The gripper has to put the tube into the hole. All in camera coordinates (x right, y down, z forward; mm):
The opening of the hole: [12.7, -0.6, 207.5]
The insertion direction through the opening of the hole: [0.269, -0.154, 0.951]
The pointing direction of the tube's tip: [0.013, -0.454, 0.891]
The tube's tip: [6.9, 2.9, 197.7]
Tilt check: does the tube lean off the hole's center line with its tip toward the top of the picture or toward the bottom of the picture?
Up
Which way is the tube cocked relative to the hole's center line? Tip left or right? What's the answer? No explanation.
Left
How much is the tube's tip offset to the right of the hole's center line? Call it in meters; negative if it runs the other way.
-0.0028
